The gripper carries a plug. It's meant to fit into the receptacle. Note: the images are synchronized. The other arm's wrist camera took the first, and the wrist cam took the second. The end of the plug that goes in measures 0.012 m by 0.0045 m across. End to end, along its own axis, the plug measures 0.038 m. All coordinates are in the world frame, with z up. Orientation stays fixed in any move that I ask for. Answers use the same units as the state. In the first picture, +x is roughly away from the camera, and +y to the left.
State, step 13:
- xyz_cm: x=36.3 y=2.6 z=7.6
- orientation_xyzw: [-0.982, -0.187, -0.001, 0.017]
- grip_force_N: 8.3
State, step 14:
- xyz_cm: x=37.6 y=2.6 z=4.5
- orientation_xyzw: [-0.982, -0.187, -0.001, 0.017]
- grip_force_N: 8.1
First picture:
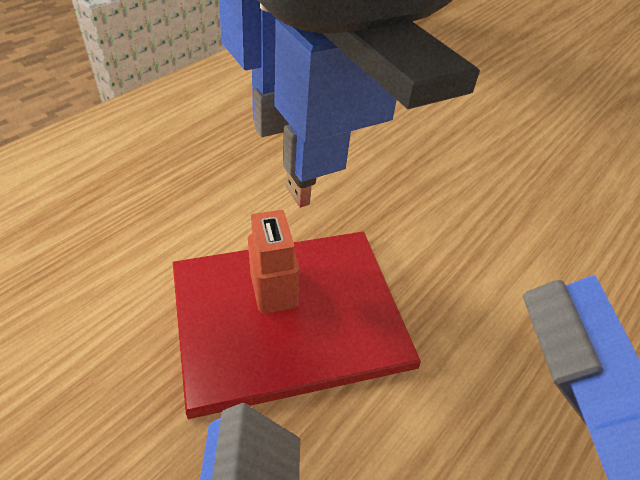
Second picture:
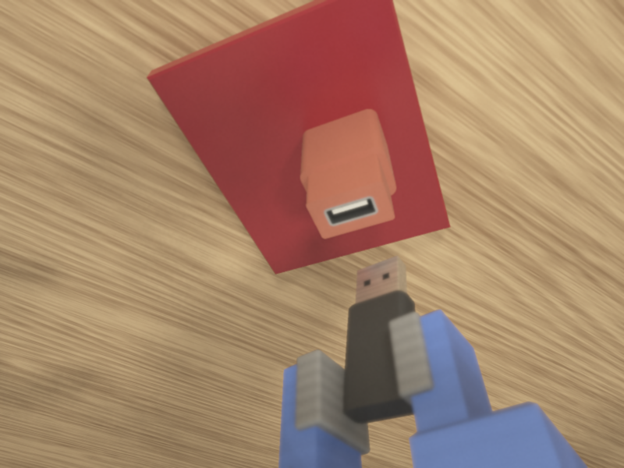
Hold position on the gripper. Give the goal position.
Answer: x=37.6 y=2.6 z=4.5
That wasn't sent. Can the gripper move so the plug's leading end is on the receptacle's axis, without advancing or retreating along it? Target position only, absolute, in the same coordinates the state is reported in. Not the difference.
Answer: x=37.1 y=3.6 z=4.5
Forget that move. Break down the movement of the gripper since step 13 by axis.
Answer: x=1.3 y=0.0 z=-3.1
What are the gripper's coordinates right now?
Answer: x=37.6 y=2.6 z=4.5
